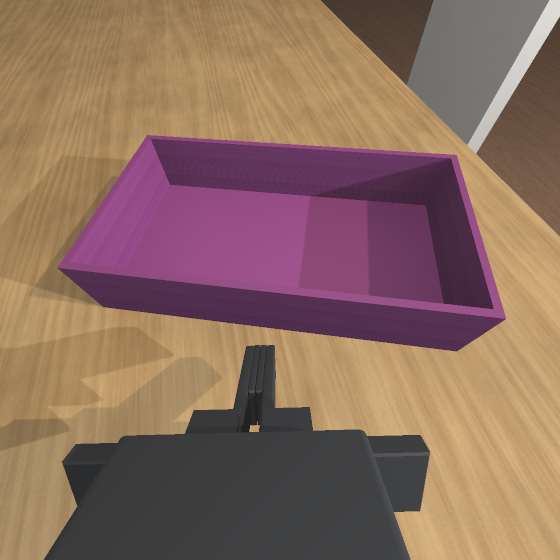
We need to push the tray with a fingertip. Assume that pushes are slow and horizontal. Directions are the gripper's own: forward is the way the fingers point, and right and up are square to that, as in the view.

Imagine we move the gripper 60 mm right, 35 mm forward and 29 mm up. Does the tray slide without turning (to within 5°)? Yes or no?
No

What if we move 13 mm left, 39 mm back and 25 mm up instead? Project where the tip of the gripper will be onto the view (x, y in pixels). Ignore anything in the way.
(202, 362)

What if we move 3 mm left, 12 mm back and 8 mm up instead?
(249, 359)

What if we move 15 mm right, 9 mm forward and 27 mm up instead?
(294, 291)

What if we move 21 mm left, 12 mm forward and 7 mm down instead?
(220, 359)

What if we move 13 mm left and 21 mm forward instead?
(237, 335)
